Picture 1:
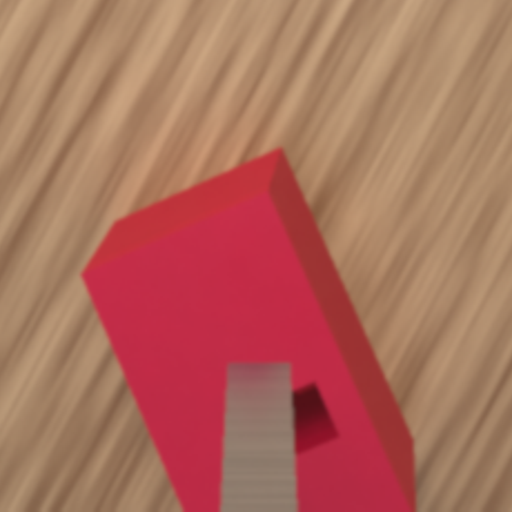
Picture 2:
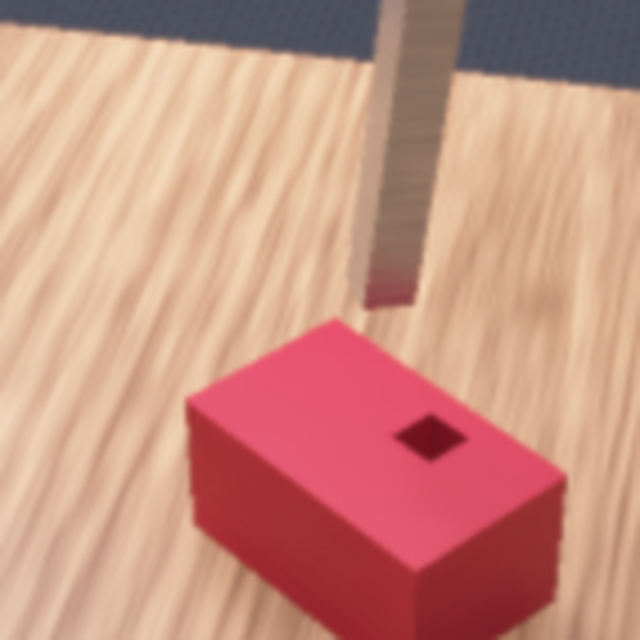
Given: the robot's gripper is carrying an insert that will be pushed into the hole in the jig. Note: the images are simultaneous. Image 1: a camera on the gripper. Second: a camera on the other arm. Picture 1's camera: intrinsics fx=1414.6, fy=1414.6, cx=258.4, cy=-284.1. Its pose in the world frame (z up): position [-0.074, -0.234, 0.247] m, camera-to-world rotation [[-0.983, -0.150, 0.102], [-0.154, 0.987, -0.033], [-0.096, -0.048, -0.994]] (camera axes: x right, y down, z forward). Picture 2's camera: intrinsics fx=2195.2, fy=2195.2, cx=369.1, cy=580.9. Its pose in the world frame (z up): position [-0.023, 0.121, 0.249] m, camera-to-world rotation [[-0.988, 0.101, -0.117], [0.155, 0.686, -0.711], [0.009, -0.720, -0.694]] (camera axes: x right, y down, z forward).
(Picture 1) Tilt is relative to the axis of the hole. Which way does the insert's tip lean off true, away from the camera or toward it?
Toward
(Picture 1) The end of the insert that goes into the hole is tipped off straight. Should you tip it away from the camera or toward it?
away
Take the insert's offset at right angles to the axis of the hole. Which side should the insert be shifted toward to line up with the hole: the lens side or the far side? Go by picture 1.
the far side
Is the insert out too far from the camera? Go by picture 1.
No
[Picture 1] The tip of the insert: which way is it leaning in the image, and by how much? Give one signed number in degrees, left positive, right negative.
6°
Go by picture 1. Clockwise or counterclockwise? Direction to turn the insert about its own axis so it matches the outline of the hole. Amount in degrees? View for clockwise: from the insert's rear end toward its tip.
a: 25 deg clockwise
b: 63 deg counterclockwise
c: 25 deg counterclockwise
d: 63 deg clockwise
c
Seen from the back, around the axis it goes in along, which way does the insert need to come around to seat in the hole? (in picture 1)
Counterclockwise
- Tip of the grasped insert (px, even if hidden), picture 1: (258, 392)
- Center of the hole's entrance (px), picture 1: (300, 420)
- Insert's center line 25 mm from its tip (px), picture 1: (258, 490)
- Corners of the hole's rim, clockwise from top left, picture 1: (262, 404), (315, 381), (339, 436), (286, 459)
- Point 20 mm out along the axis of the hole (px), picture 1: (291, 485)
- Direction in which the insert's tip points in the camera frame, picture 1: [0.00, 0.00, 1.00]
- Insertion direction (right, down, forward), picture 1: [0.10, 0.05, 0.99]
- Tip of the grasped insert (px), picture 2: (380, 293)
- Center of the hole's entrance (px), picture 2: (430, 437)
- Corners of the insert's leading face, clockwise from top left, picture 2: (349, 281), (395, 276), (410, 306), (364, 311)
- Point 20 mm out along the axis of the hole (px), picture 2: (434, 335)
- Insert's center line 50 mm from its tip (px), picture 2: (423, 3)
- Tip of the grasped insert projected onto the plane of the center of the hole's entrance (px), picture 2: (378, 395)
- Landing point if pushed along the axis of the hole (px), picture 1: (271, 336)
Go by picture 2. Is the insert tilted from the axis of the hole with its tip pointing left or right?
Left
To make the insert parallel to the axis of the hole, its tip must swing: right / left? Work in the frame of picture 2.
Right
